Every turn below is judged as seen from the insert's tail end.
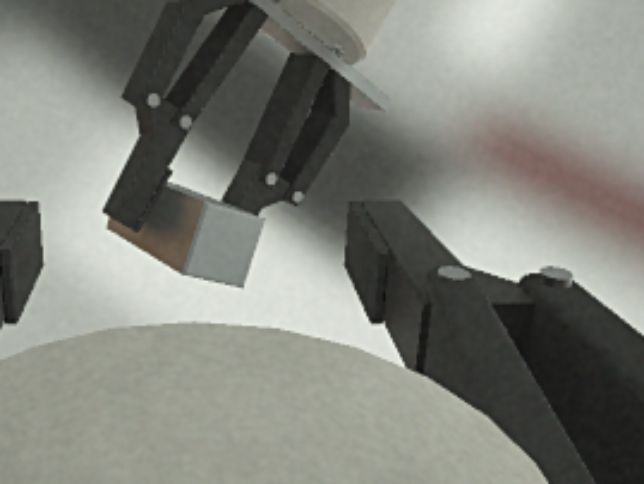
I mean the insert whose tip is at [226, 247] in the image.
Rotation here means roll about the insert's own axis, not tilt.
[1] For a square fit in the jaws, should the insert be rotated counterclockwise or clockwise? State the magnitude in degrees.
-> Counterclockwise, 13 degrees

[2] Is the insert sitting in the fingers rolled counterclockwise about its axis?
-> No
